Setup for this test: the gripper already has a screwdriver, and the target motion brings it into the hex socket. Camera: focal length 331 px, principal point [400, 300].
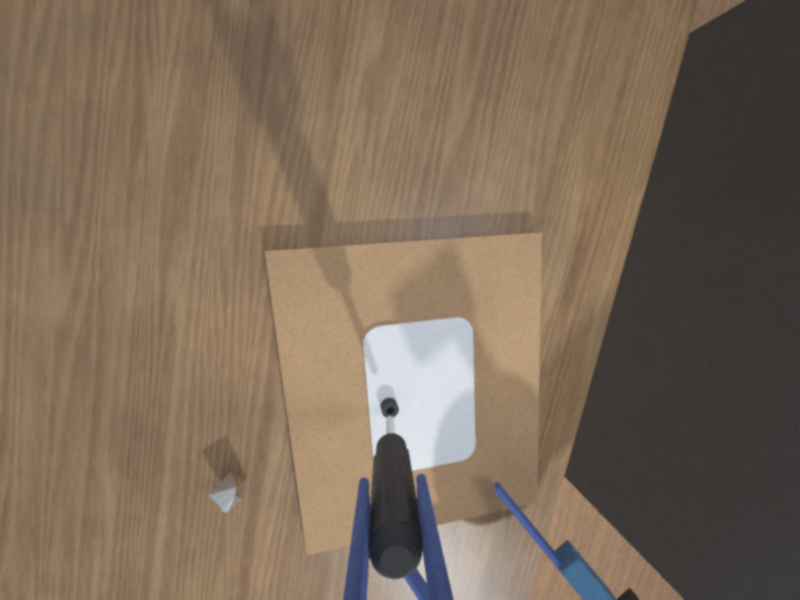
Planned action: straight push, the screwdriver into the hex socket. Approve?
Not yet. Tilt the screwdriver's back end 5.5° to the right and 11.2° further from the camera, pivoting on its tip. Twist it 2.3° anticlockwise, as seen from its back end. Shift the screwdriver 2.0 mm to the right. Then slide it straight in.
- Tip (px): [390, 419]
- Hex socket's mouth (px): [390, 410]
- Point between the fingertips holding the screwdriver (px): [393, 500]
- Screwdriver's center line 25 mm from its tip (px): [390, 437]
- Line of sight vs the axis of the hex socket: 30.1°
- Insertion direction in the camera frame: [-0.19, -0.17, 0.97]
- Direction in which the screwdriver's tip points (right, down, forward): [-0.05, -0.02, 1.00]
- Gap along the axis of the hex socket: 10.5 mm
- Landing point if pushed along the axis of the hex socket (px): [387, 411]
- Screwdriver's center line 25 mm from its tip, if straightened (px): [397, 444]
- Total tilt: 12.5°
